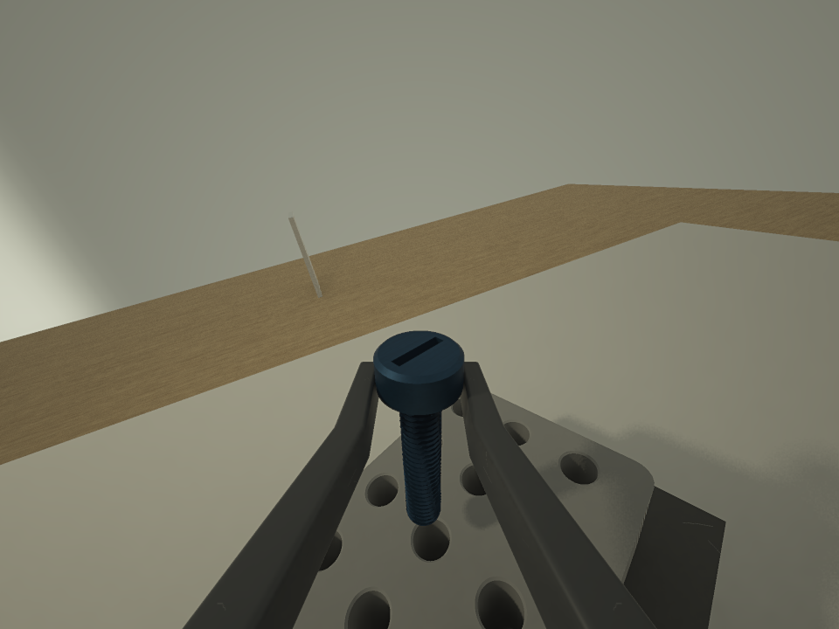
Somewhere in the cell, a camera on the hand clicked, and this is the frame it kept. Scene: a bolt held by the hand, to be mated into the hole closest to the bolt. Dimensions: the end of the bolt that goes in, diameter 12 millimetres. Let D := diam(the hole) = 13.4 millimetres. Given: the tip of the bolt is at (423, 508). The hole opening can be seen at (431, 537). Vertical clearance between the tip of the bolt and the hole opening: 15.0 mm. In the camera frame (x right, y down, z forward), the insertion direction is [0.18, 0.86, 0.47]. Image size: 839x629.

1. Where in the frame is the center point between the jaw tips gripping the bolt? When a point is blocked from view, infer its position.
(419, 377)
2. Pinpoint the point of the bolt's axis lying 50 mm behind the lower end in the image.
(420, 394)
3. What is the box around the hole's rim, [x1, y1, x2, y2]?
[412, 517, 449, 559]
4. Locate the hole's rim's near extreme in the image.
(437, 558)
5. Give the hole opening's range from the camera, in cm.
13.6 cm
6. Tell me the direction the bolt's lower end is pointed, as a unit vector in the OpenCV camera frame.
[0.03, 0.90, 0.44]
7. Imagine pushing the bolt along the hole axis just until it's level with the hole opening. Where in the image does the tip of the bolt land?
(430, 532)
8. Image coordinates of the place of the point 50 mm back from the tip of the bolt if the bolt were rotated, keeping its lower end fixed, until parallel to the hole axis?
(390, 401)
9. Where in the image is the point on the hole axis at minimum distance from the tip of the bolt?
(423, 514)
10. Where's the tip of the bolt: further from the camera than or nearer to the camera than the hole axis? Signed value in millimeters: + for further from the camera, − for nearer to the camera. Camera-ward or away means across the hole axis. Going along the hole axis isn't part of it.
+1.8
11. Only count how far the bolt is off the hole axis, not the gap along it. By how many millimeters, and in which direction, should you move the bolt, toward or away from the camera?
1.8 mm toward the camera
